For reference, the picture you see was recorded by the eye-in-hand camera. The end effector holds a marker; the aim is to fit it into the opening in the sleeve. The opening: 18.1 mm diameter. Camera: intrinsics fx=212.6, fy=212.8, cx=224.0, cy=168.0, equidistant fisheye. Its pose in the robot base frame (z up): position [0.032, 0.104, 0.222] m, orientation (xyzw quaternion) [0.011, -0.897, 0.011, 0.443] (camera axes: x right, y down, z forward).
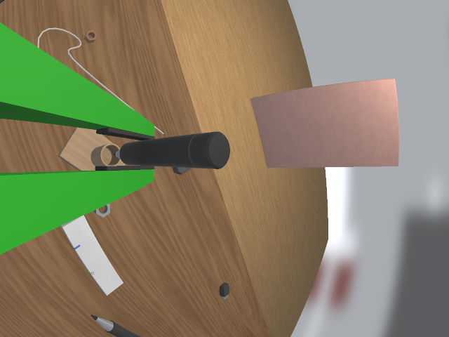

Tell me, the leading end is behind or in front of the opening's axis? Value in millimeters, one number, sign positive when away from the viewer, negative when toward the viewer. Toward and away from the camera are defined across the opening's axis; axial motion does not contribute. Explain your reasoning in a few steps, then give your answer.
Leading end at (114, 154), opening at (111, 155)
Gap along the axis ≈ 5.6 mm
Pushed straight in, it lands at (112, 154)
Its miss has a component of 0.9 px away from the viewer
Scale that way ≈ 1.01 px/mm
Offset = 0.9 / 1.01 = 0.9 mm
=> 0.9

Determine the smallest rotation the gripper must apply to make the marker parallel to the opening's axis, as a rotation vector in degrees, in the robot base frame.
[3, -1, 0]

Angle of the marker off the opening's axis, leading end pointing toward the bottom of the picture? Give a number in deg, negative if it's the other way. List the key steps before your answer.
Leading end at (114, 154)
50 mm back along its center line: (142, 153)
If it were straight, that would be at (143, 149)
The difference has a component of 3.0 px toward the bottom of the picture
At about 1.5 px/mm, that's 3.0 / 1.5 = 2.0 mm
Its rear end leans asin(2.0 / 50) = 2° that way, so its leading end points toward the top of the picture
=> -2

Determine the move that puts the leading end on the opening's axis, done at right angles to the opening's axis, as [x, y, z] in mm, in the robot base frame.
[0.9, 0.3, 0.0]

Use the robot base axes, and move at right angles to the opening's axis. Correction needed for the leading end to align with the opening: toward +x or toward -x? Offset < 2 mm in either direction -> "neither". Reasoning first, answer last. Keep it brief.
Move toward the bottom of the picture ≈ 0.1 mm, along [-0.21, 0.98, 0.00]
Move away from the viewer ≈ -0.9 mm, along [-0.98, -0.21, 0.00]
x: 0.1 × -0.21 + -0.9 × -0.98 = 0.9 mm
=> neither

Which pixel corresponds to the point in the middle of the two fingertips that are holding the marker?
(149, 153)

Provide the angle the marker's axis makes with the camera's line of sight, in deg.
22 deg

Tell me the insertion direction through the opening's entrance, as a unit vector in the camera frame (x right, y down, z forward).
[-0.79, 0.01, 0.61]

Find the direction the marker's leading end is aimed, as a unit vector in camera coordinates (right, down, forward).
[-0.79, -0.03, 0.62]

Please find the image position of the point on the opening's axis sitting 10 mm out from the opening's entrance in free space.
(115, 154)
